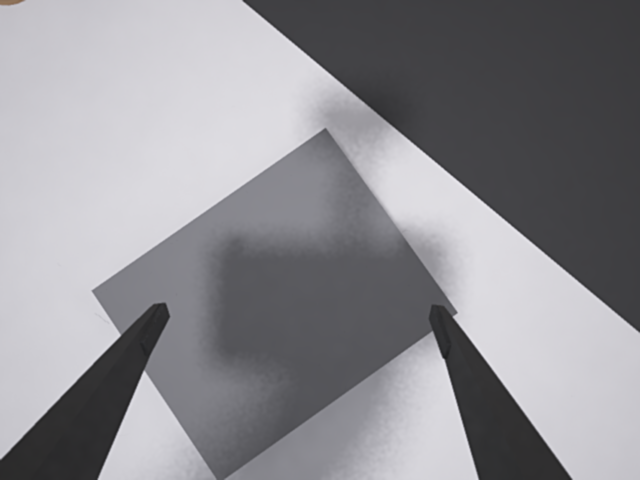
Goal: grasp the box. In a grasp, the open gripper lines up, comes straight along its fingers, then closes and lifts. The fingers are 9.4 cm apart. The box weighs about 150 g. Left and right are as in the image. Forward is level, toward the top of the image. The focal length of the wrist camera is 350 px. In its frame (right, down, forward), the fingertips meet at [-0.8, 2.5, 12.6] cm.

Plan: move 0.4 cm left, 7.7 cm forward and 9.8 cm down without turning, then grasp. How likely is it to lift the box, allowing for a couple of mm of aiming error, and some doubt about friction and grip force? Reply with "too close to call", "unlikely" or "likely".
unlikely

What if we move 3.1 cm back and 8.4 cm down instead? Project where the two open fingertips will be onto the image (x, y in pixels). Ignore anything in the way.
[229, 339] and [387, 340]

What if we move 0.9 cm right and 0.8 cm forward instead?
[192, 288] and [453, 289]

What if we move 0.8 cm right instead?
[190, 309] and [451, 311]

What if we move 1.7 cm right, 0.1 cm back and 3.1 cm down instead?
[237, 301] and [447, 302]
